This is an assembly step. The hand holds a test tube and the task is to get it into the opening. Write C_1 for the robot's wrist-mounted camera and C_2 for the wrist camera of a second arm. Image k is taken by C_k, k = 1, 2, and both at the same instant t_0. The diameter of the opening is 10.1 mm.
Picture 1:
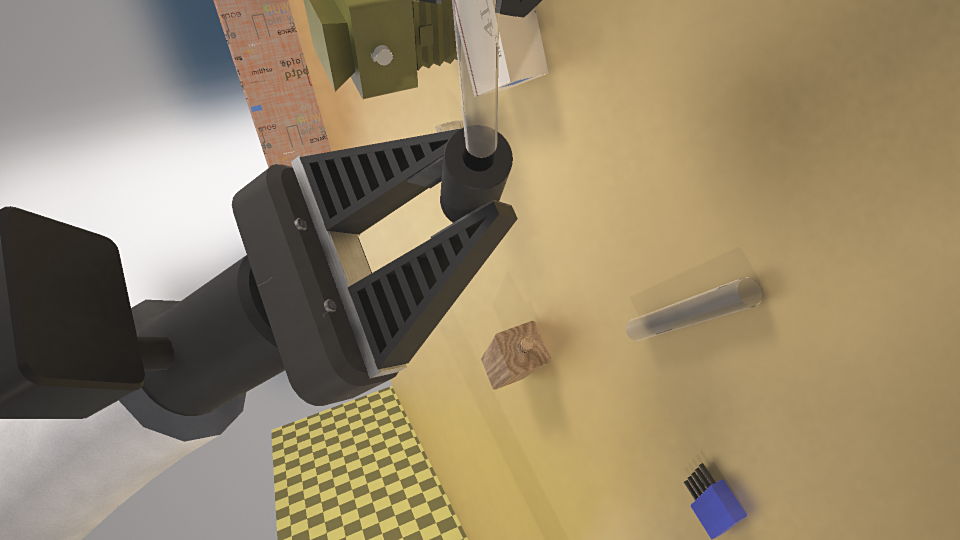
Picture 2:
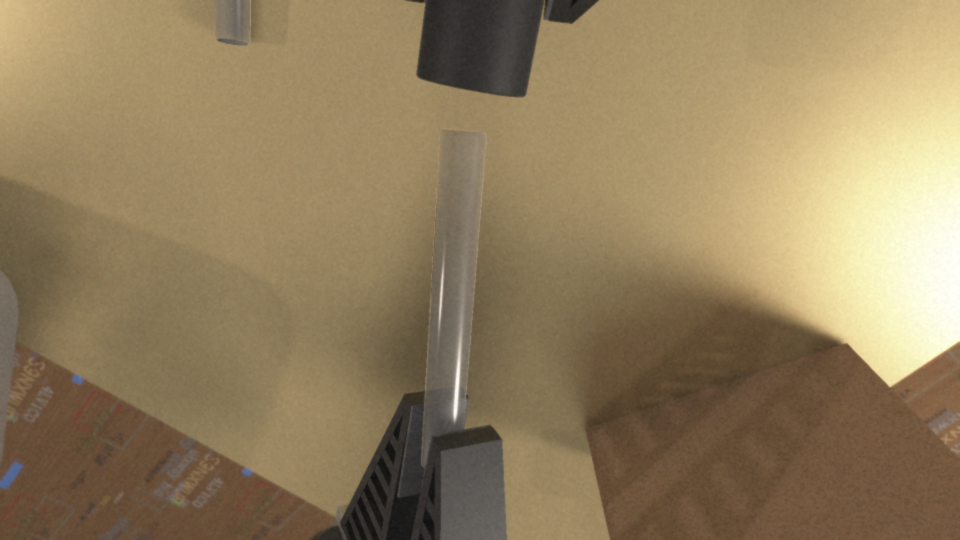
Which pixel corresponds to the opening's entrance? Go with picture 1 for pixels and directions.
(478, 156)

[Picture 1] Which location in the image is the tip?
(481, 144)

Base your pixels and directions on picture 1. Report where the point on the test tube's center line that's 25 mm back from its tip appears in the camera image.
(479, 97)

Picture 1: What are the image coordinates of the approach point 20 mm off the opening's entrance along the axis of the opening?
(485, 126)

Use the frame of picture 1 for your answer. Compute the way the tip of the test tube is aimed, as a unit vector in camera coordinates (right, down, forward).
[0.01, 0.28, 0.96]

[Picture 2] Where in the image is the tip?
(463, 130)

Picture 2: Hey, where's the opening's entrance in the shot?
(471, 86)

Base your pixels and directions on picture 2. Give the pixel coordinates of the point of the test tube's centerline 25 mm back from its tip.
(455, 249)

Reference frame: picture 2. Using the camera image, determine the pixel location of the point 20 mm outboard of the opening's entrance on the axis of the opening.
(455, 185)

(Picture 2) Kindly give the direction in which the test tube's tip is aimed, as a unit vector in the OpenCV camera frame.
[0.08, -0.96, -0.27]

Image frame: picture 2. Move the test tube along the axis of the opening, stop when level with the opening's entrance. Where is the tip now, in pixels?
(470, 86)

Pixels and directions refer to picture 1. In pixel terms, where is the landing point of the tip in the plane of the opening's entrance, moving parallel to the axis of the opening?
(478, 156)

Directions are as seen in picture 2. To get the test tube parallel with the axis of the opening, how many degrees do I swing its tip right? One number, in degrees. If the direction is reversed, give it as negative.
5

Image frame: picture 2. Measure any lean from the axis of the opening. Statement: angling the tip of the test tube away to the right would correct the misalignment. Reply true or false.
true

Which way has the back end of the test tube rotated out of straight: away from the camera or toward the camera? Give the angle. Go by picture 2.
Toward the camera, 5°

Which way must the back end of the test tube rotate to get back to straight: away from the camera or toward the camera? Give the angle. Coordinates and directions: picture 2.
Away from the camera, 5°

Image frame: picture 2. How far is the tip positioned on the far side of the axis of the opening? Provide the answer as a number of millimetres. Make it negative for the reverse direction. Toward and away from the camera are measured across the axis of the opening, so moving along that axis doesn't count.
0.1
